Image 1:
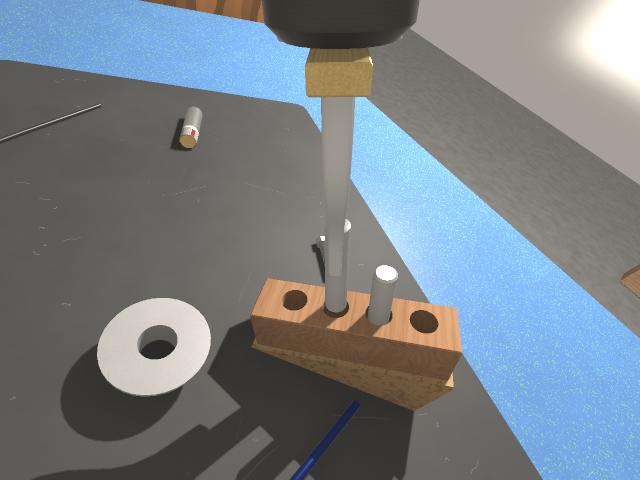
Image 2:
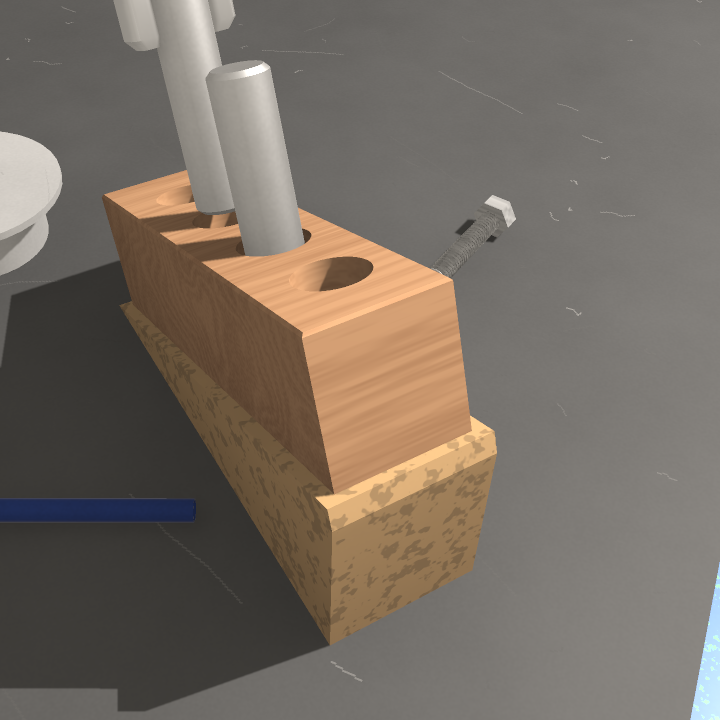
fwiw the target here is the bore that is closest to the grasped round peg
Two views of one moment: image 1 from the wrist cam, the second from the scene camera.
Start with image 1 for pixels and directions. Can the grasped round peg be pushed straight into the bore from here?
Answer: Yes. It's lined up and straight, so push it straight in.
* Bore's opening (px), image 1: [335, 306]
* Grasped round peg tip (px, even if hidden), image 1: [335, 304]
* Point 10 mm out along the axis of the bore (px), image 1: [336, 295]
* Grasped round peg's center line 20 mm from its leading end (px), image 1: [336, 280]
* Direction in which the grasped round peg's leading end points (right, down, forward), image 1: [0.02, 0.75, 0.67]
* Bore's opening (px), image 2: [226, 215]
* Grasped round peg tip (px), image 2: [224, 207]
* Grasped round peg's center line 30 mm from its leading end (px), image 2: [190, 59]
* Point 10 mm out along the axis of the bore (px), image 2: [215, 169]
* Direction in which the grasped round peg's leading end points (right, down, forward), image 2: [0.16, 0.88, 0.45]
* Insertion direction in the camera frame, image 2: [0.16, 0.88, 0.45]
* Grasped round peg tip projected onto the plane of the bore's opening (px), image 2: [226, 215]
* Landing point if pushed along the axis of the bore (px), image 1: [335, 306]
